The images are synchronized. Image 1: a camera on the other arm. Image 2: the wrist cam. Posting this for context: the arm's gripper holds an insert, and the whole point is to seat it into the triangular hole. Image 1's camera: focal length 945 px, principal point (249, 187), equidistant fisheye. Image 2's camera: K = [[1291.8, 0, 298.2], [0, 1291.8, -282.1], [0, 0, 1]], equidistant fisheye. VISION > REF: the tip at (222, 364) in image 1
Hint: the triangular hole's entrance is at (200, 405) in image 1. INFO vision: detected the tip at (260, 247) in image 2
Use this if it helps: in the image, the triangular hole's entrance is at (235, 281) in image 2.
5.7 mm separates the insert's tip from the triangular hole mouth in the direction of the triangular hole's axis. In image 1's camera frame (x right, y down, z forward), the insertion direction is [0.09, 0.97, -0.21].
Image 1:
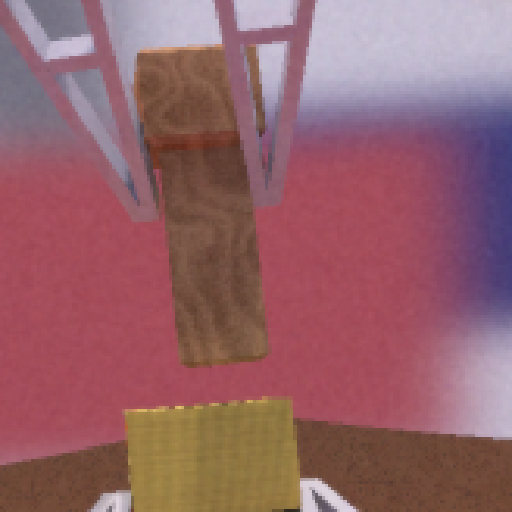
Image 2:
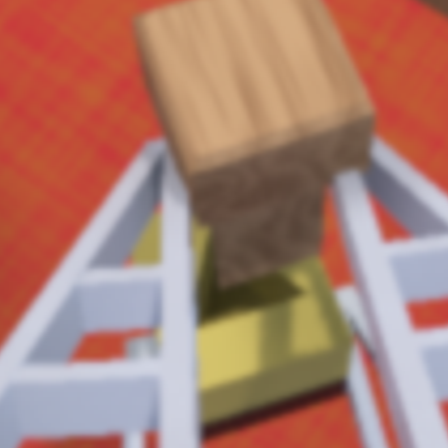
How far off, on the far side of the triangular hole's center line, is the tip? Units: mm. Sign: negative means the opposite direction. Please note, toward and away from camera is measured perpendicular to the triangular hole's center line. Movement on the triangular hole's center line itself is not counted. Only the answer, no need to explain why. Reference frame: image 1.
1.5
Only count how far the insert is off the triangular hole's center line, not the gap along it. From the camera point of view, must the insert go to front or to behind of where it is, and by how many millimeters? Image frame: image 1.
To front, 1.5 mm
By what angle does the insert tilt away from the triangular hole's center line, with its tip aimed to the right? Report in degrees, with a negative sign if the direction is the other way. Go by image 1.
0.9
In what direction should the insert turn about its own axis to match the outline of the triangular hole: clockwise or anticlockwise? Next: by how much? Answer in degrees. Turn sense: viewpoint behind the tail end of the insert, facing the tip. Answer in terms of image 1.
Clockwise, 0.8°
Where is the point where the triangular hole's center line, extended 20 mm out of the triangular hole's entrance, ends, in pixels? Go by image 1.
(188, 270)
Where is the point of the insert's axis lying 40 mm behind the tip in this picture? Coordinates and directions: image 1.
(195, 104)
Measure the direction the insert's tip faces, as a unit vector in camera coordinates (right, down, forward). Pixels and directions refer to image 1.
[0.11, 0.98, -0.19]
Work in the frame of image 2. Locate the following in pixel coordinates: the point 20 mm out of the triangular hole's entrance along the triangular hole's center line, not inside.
(230, 216)
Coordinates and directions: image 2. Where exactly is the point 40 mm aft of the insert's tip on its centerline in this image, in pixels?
(251, 94)
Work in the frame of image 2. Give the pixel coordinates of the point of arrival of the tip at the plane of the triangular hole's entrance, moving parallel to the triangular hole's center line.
(261, 265)
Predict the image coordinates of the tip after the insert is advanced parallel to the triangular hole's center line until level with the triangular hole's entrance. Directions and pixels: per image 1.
(226, 403)
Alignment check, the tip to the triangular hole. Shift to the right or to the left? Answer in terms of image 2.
Left
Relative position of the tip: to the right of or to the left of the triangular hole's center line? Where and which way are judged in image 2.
Right
